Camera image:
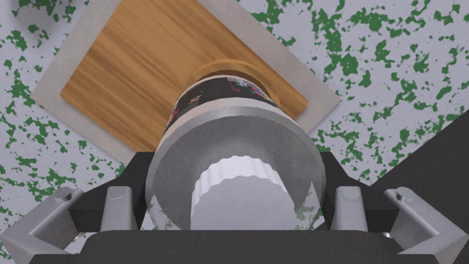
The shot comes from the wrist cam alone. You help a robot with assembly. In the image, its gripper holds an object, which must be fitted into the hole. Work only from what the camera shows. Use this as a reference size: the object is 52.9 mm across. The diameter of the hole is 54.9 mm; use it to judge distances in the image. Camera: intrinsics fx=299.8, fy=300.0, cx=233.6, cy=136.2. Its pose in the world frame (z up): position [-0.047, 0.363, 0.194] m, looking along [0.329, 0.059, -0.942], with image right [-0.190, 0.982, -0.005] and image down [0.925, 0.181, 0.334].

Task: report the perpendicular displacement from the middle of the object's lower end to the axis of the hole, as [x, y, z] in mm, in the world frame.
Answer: [2.0, 1.8, 0.0]
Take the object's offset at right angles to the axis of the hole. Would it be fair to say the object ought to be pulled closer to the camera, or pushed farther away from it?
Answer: pushed
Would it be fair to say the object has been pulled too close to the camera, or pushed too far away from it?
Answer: pulled
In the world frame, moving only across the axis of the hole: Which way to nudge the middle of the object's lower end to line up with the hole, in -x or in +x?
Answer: +x
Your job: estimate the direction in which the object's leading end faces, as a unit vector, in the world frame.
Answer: [0.03, -0.09, -1.00]
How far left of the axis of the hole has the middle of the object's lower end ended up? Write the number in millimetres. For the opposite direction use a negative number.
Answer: 1.6
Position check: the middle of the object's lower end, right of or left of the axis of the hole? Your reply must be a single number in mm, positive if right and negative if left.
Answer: -1.6
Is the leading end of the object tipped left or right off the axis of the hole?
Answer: left
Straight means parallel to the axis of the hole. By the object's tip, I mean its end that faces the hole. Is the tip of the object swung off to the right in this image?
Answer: No.
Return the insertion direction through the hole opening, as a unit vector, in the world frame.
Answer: [0.00, 0.00, -1.00]
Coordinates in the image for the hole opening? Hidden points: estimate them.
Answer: [228, 116]
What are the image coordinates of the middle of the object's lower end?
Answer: [224, 128]
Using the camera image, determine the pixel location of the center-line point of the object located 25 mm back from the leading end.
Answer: [227, 145]
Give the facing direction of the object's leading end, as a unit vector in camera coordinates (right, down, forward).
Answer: [-0.09, -0.32, 0.94]
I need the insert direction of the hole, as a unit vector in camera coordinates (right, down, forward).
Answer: [0.00, -0.33, 0.94]
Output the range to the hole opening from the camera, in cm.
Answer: 17.8 cm
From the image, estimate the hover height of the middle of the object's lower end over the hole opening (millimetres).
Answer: 28.9
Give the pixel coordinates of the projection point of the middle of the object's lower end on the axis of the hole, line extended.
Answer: [226, 132]
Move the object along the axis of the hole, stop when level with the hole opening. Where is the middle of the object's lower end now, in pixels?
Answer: [225, 113]
